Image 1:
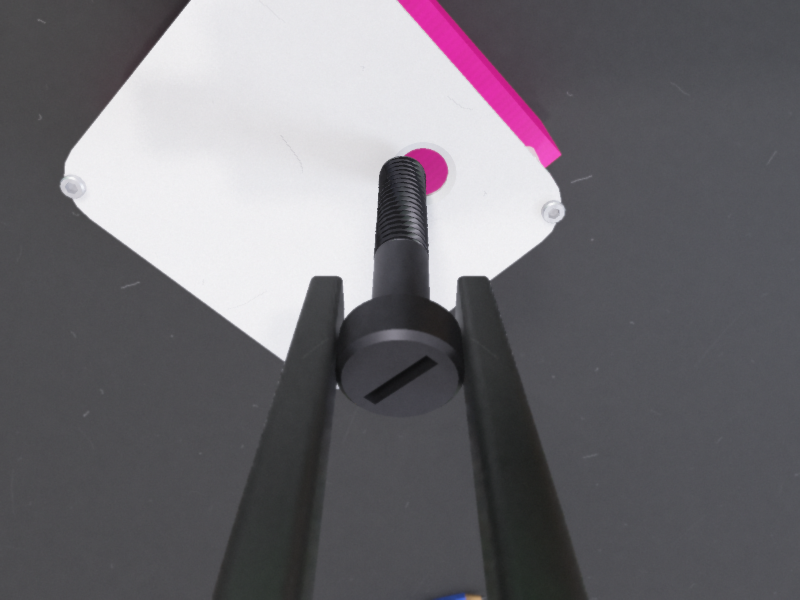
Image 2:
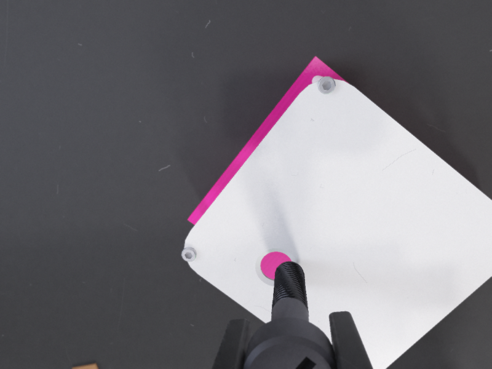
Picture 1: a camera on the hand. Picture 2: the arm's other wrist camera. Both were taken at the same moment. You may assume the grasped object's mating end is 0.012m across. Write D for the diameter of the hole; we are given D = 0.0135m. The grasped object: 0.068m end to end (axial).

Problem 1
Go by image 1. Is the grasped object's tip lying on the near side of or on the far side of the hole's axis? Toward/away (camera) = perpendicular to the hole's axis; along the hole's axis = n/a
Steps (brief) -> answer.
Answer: Image 1: leading end at (402, 175), hole at (422, 174)
Image 2: leading end at (289, 274), hole at (276, 267)
Let g be the gap along the axis, d the offset away from image 1's camera, and s the offset to the right in image 1
s ≈ -5.1 mm
In image 1 it looks -0.3 mm out along the axis: 0.39 g + 0.92 d + 0.04 s = -0.3
In image 2 it looks 2.3 mm out along the axis: 0.47 g - 0.86 d + 0.2 s = 2.3
Solving: g = 3.9 mm, d = -1.7 mm
Answer: Near side
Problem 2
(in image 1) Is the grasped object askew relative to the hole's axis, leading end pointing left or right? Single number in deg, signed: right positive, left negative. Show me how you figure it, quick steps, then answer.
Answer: Leading end at (402, 175)
50 mm back along its center line: (400, 309)
If it were straight, that would be at (403, 281)
The difference has a component of 4.7 px left
At about 5.22 px/mm, that's 4.7 / 5.22 = 0.9 mm
Its back end leans asin(0.9 / 50) = 1° that way, so its leading end points right
Answer: 1
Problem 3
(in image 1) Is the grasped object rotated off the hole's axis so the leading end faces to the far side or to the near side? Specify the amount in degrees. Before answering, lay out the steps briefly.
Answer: Leading end at (402, 175)
50 mm back along its center line: (400, 309)
If it were straight, that would be at (403, 281)
The difference has a component of 29.6 px to the far side
At about 4.34 px/mm, that's 29.6 / 4.34 = 6.8 mm
Its back end leans asin(6.8 / 50) = 8° that way, so its leading end points to the near side
Answer: 8° to the near side
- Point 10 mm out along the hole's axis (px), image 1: (423, 190)
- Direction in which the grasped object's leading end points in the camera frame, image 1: [0.01, -0.67, 0.74]
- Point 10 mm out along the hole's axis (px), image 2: (275, 280)
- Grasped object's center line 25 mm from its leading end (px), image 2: (289, 302)
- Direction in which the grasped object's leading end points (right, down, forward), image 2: [0.11, -0.15, 0.98]
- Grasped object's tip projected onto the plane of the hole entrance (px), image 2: (289, 269)
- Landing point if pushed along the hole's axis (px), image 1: (402, 169)
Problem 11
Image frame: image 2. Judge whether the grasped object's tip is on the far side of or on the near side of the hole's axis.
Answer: Far side
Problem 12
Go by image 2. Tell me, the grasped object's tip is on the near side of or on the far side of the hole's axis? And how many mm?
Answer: 0.7 mm to the far side
